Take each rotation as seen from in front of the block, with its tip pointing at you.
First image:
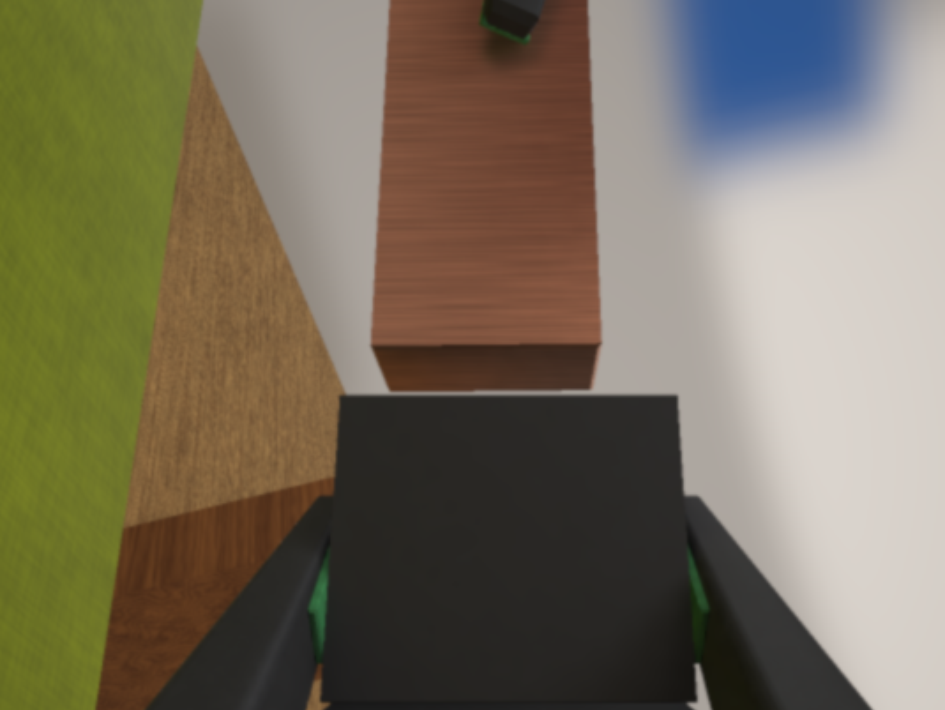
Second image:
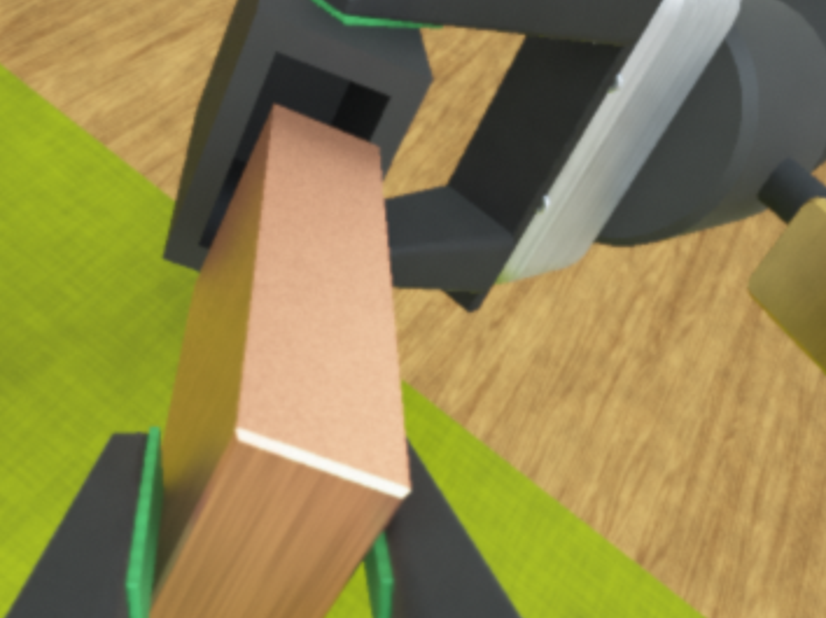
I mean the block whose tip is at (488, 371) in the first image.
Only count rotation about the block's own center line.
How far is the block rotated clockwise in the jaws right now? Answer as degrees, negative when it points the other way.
-23.0
